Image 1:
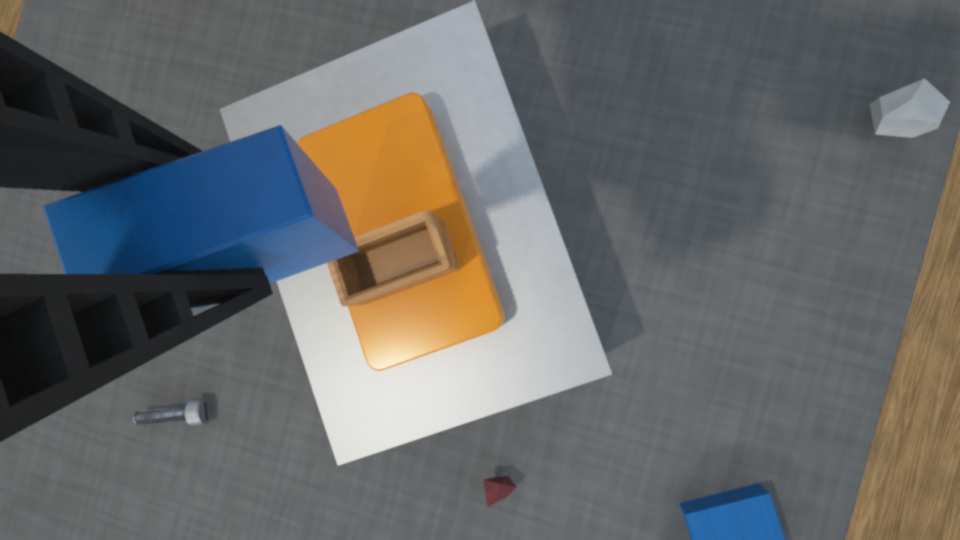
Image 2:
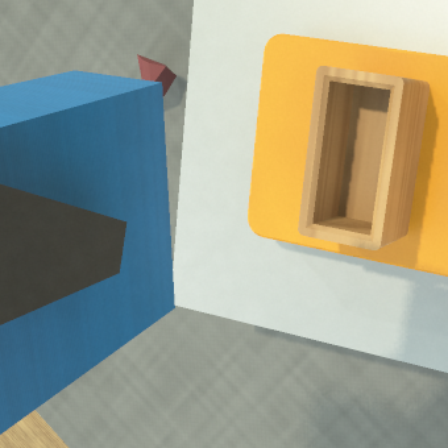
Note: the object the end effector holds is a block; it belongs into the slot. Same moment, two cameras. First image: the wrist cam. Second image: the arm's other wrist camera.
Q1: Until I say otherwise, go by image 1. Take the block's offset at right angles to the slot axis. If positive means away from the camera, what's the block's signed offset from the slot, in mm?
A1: -2.1 mm
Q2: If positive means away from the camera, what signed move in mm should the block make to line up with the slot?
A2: +2.1 mm
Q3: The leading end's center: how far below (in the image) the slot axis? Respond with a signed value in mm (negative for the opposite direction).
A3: 1.4
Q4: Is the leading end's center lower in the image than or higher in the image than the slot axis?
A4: lower
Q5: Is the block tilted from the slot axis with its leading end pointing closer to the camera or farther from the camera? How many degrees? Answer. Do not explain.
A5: farther, 10°
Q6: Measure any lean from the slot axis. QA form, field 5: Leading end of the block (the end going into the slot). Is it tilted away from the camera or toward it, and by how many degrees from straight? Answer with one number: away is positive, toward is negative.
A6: 10°
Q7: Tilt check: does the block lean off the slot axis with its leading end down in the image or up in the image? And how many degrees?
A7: down, 5°
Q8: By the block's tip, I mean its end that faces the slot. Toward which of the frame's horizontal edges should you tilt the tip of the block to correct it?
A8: Toward the top edge
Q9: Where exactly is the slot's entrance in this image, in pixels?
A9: x=385, y=258
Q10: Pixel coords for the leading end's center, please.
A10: x=270, y=248
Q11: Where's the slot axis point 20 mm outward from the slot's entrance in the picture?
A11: x=367, y=256
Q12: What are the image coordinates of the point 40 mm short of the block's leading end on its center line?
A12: x=182, y=212
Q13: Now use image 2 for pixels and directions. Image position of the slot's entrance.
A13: x=348, y=159
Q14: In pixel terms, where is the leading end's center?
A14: x=129, y=193
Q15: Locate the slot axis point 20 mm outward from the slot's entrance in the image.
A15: x=317, y=163
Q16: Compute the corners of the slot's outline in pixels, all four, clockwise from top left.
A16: x=327, y=80, x=389, y=89, x=368, y=236, x=310, y=224
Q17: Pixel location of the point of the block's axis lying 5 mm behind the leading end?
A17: x=108, y=203
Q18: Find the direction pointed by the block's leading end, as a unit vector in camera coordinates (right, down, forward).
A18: [0.33, -0.38, 0.86]
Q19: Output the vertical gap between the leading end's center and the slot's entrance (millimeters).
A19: 87.3 mm
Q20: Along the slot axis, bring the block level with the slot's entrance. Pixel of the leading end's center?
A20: x=340, y=162
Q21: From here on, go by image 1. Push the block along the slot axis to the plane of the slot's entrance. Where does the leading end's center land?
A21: x=390, y=263
